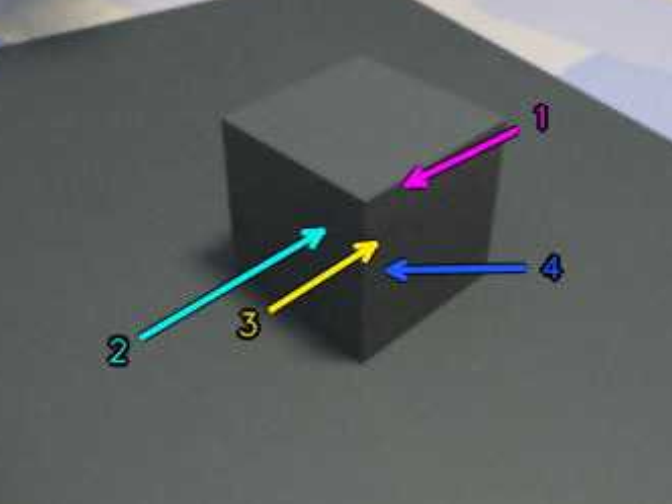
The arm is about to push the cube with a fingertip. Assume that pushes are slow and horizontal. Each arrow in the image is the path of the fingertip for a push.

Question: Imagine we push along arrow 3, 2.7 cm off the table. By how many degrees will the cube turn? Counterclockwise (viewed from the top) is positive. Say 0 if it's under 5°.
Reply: 10
